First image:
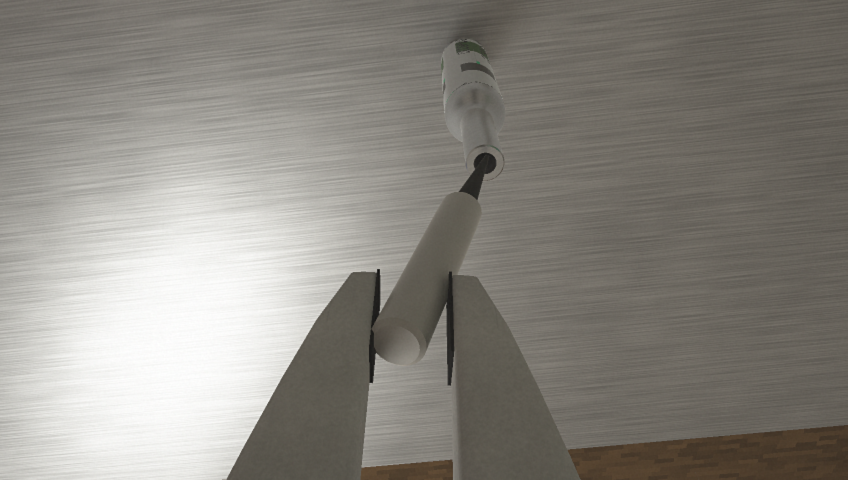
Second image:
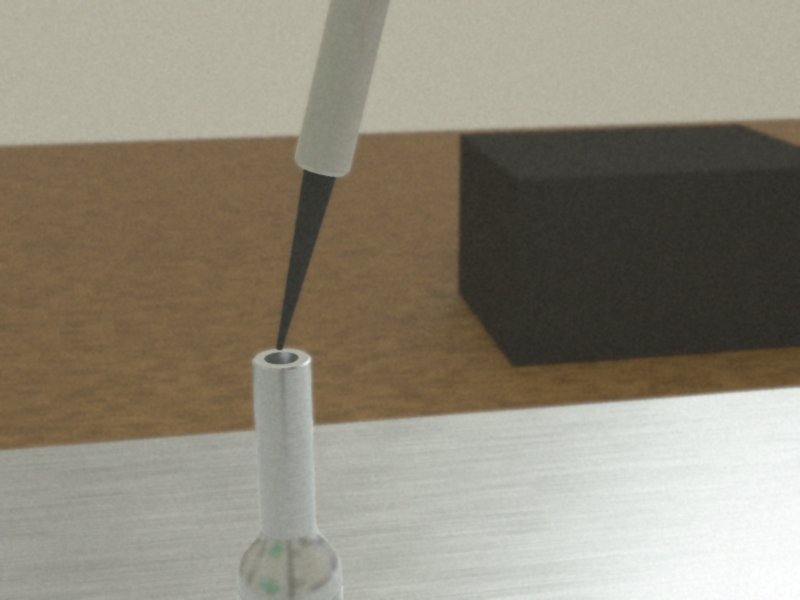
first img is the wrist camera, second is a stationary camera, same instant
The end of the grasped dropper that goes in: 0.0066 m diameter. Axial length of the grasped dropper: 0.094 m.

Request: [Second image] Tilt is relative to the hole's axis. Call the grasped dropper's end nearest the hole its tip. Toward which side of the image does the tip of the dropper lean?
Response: Left
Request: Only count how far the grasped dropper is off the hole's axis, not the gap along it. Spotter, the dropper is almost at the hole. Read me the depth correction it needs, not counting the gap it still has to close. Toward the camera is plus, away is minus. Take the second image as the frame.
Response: -3.5 mm
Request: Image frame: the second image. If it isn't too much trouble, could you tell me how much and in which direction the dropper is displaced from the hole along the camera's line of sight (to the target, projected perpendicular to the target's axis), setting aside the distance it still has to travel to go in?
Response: 3.5 mm toward the camera
